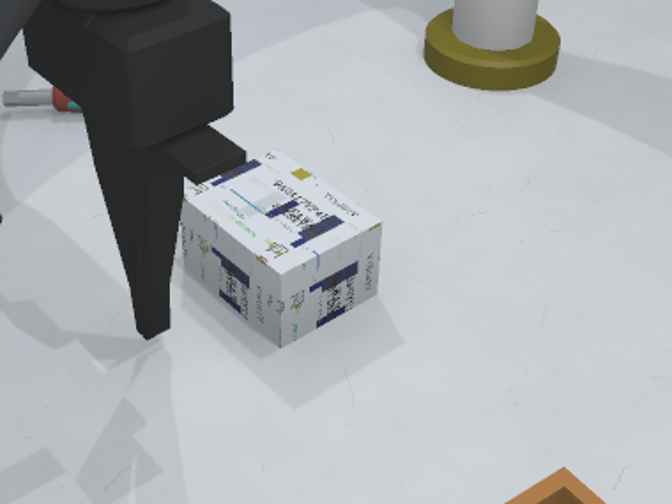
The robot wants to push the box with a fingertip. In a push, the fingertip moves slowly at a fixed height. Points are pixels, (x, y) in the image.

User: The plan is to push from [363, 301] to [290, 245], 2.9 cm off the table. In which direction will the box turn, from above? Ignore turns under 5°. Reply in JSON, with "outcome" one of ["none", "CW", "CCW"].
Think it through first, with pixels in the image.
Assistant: In the image, it goes mostly left.
The center of mass is at [278, 244]. Projected to the push's height, it's at [278, 235].
The push's line passes through the center of mass.
Pushing left, through the center of mass, slides it with almost no turn.
Answer: {"outcome": "none"}
